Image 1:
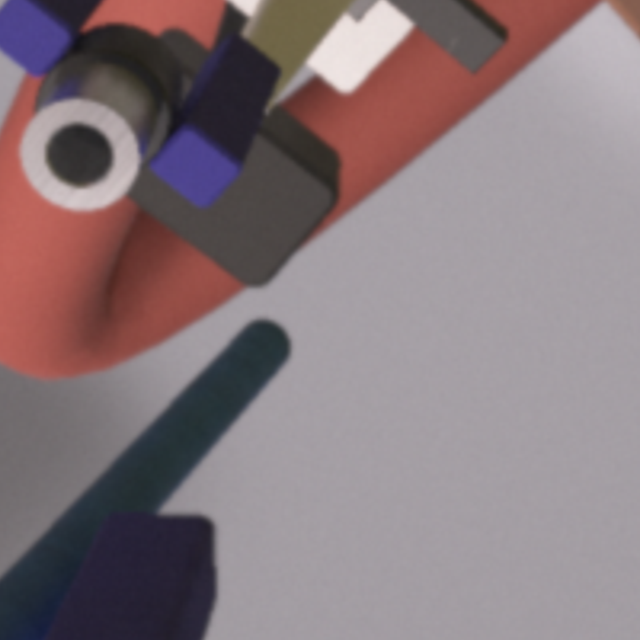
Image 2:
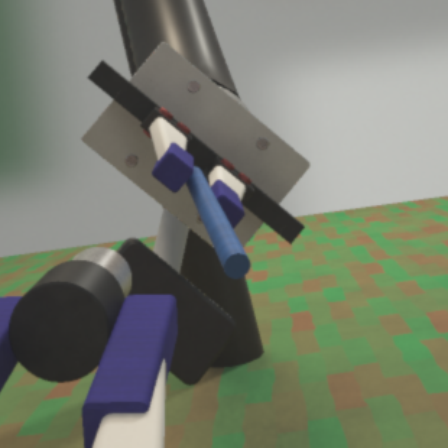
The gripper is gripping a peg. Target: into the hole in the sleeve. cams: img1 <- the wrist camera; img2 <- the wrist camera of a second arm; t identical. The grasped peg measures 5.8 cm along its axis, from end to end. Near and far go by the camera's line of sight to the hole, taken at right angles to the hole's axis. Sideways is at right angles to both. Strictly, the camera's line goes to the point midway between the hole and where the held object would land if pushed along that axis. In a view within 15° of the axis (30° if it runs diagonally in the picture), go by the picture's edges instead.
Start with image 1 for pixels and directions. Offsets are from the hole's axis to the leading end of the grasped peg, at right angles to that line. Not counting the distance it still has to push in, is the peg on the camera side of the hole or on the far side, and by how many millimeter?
On the far side, 7 mm.
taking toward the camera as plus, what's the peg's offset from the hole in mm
-7 mm
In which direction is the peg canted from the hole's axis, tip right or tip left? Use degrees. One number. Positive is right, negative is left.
+16
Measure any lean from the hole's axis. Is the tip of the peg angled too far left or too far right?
Too far right
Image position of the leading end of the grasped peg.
(265, 344)
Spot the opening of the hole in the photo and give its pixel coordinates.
(79, 155)
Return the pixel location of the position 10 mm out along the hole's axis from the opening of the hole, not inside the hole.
(59, 191)
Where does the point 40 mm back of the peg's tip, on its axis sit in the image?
(65, 564)
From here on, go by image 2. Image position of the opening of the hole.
(98, 279)
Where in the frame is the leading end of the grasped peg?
(237, 266)
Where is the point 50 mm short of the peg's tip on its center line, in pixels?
(197, 185)
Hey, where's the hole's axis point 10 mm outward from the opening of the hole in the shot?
(111, 262)
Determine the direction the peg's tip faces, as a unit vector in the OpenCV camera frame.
[0.23, 0.18, -0.96]
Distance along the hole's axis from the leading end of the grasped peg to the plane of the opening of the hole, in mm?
14 mm
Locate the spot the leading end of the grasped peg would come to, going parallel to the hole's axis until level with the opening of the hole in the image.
(234, 289)
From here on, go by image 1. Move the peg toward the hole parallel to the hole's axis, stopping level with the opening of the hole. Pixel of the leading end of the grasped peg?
(275, 284)
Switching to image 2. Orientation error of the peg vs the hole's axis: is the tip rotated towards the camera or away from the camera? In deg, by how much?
Away, 1°
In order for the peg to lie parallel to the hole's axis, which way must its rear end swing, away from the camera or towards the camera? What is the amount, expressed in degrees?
Away, 1°
